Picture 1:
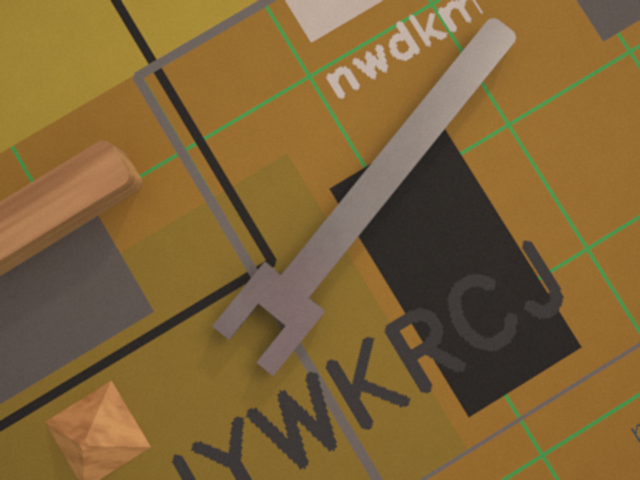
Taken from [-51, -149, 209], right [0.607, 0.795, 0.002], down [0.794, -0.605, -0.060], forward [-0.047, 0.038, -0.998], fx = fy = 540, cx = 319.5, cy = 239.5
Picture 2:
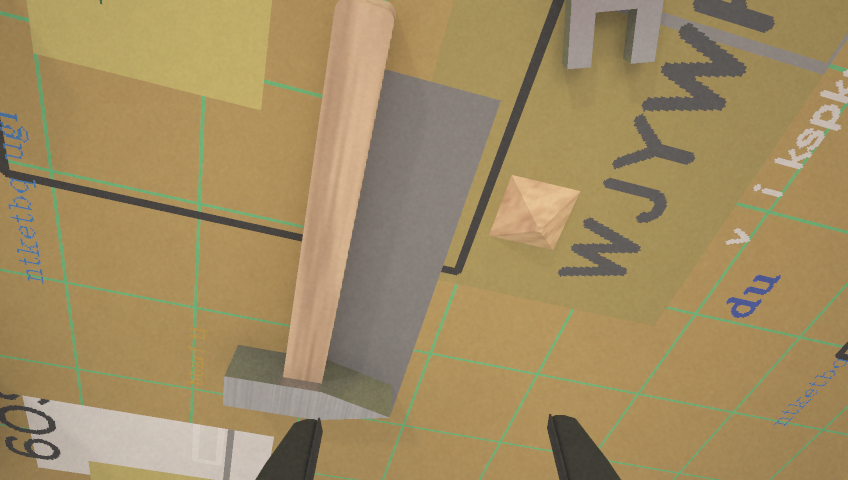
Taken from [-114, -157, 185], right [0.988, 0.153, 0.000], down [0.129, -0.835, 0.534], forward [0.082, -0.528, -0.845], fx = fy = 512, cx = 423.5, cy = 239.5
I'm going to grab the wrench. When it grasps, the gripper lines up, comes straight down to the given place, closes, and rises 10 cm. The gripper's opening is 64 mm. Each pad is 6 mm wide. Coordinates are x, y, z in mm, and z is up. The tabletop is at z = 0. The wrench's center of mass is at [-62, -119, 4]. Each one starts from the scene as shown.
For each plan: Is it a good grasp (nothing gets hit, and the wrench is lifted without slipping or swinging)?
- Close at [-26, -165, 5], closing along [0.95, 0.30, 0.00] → No
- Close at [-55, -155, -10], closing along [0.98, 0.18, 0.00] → No
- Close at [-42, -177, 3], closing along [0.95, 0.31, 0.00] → Yes
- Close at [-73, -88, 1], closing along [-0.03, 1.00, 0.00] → No
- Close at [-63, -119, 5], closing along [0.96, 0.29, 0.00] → Yes
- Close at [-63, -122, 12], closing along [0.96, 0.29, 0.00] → No
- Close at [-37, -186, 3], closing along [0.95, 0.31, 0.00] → Yes
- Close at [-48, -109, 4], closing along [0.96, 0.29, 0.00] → Yes
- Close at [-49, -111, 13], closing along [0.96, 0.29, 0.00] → No
